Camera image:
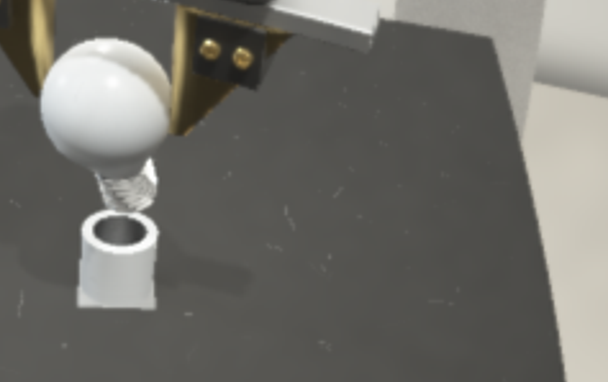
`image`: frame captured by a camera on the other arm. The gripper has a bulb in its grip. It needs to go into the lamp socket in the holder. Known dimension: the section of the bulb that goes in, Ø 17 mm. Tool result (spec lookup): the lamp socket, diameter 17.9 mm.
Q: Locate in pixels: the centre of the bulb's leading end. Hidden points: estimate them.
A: (130, 194)
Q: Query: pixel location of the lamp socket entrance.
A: (119, 230)
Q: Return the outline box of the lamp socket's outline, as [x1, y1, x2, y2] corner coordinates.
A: [91, 214, 148, 247]
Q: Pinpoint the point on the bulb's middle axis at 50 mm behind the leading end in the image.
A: (98, 74)
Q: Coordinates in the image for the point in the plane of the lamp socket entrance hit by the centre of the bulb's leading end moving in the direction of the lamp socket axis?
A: (128, 230)
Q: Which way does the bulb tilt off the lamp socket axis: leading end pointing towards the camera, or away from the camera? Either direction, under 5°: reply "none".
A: away
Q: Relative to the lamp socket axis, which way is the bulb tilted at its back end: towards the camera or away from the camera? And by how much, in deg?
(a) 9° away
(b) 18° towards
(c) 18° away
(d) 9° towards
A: b
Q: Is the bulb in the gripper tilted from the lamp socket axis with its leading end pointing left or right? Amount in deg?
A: right, 12°
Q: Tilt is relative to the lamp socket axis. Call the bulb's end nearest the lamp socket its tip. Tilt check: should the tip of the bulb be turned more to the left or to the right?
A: left
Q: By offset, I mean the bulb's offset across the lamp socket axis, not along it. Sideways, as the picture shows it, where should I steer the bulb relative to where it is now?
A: Further left
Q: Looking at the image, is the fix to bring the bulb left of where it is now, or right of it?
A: The fix is to bring it left.
